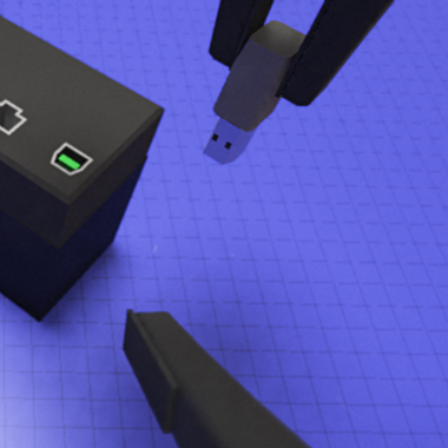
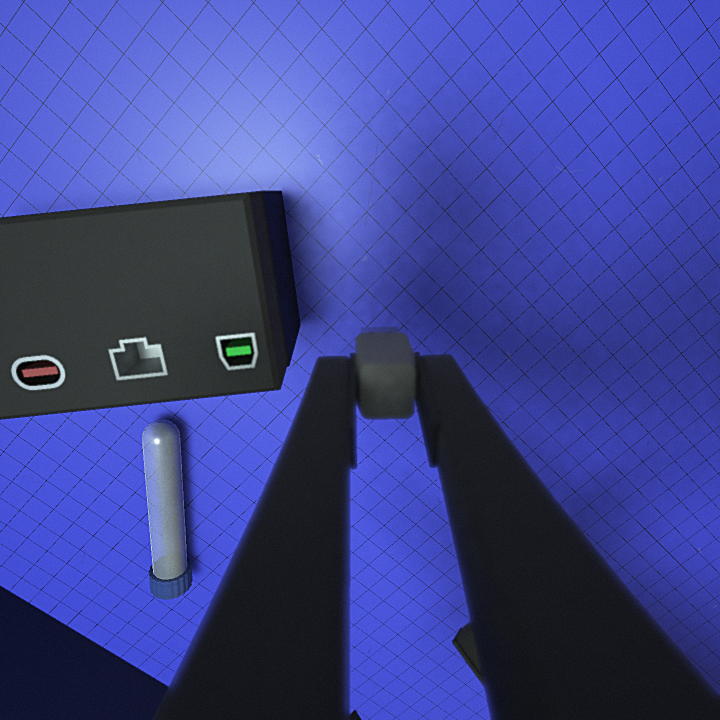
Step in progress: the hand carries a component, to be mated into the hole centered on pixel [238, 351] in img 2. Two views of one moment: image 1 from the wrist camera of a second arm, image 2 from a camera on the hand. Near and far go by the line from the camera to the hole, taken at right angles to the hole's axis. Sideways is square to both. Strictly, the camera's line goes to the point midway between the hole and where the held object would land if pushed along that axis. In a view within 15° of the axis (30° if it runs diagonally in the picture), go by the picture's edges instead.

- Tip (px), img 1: [220, 152]
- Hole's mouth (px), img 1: [69, 160]
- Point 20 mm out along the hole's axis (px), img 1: [82, 105]
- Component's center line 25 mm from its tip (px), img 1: [269, 59]
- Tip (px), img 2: [378, 342]
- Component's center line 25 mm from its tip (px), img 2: [385, 382]
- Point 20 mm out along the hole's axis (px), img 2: [221, 378]
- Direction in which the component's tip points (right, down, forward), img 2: [-0.01, -0.30, 0.95]
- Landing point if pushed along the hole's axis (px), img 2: [371, 316]
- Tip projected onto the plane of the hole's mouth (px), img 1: [185, 214]
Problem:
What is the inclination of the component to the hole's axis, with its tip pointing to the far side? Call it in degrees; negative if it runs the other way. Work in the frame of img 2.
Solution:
1
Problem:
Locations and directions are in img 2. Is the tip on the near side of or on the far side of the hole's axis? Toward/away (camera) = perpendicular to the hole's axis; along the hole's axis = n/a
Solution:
Near side
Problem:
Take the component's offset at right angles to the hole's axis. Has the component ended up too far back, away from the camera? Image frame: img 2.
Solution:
No
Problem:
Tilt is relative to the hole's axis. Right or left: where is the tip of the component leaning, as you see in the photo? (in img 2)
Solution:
right
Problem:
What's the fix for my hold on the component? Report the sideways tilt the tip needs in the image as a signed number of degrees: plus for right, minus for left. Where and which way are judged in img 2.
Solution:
-2°
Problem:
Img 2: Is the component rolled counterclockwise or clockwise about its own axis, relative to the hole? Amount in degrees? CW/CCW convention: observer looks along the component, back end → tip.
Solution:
Clockwise, 5°
